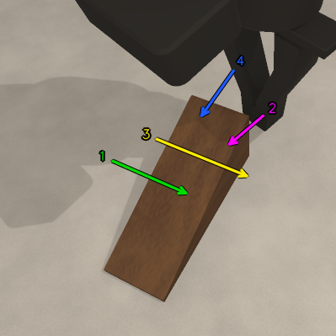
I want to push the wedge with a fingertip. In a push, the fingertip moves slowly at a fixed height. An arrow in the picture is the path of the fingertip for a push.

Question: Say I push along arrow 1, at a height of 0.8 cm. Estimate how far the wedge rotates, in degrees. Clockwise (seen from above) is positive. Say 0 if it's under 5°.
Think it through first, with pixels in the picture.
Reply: The push goes from (112, 161) to (185, 192).
In the picture, it goes mostly right.
The center of mass is at (193, 176). Projected to the push's height, it's at (194, 182).
The push's line passes below the center of mass.
Pushing right, below the center of mass, turns it counterclockwise.
Answer: -23
